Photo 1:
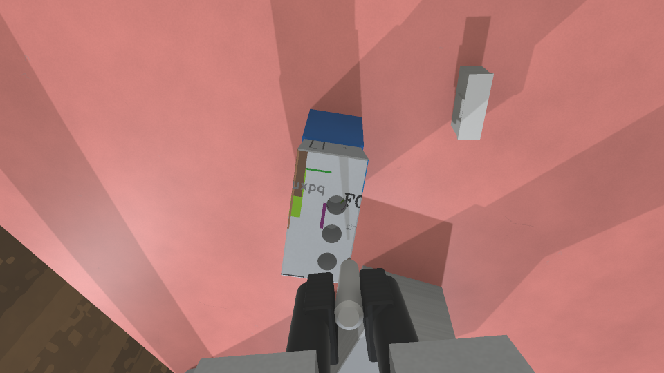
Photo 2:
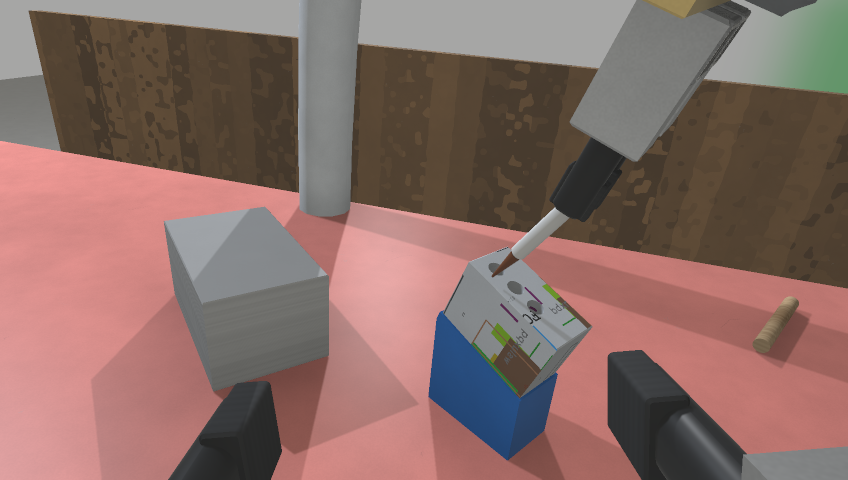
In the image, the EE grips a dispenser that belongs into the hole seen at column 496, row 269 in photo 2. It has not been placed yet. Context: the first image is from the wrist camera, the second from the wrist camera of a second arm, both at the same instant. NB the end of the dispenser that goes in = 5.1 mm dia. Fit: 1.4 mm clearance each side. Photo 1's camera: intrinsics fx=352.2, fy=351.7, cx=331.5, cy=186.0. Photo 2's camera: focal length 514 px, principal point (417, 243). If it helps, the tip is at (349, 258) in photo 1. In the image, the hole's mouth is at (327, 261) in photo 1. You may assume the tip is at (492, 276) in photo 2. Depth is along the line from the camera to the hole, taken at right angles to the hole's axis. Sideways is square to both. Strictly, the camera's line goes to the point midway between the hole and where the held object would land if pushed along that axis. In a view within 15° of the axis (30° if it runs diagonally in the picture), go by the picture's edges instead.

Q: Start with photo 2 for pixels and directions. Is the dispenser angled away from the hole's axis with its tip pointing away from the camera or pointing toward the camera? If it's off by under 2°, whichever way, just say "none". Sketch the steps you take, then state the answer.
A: If it were straight, the dispenser would be seen about 52° from end-on
It's seen about 52° from end-on
Its back end leans 52 - 52 = 0°
Answer: none
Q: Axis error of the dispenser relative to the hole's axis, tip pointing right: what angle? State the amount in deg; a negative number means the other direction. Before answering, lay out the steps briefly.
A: Tip at (492, 276)
30 mm back along its center line: (537, 235)
If it were straight, that would be at (521, 224)
The difference has a component of 18.9 px right
At about 2.59 px/mm, that's 18.9 / 2.59 = 7.3 mm
Its back end leans asin(7.3 / 30) = 14° that way, so its tip points left
Answer: -14
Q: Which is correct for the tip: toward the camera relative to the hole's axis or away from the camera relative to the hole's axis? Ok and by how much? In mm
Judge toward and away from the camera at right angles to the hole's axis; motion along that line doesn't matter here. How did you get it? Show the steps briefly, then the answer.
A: Photo 2: tip at (492, 276), hole at (496, 269)
Photo 1: tip at (349, 258), hole at (327, 261)
Let g be the gap along the axis, d the offset away from photo 2's camera, and s the offset to the right in photo 2
s ≈ -0.1 mm
In photo 2 it looks -3.7 mm out along the axis: 0.8 g + 0.61 d = -3.7
In photo 1 it looks 8.8 mm across the axis (right is positive): -0.96 d - 0.3 s = 8.8
Solving: g = 2.3 mm, d = -9.1 mm
Answer: toward, 9.1 mm
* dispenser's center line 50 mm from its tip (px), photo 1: (348, 297)
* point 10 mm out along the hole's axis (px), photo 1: (326, 273)
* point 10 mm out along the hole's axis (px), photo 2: (505, 253)
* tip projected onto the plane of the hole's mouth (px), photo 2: (490, 280)
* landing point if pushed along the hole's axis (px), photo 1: (349, 256)
